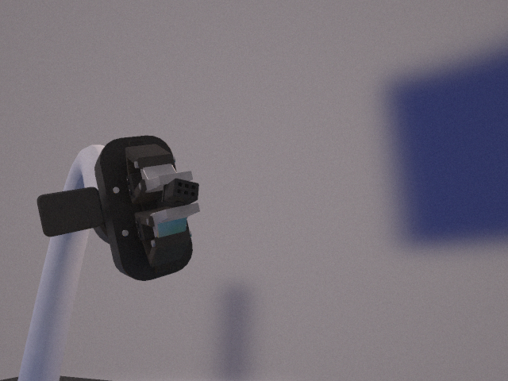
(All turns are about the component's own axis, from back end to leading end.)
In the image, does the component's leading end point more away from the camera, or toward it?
Toward
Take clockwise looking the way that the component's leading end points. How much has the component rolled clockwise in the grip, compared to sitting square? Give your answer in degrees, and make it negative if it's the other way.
-21
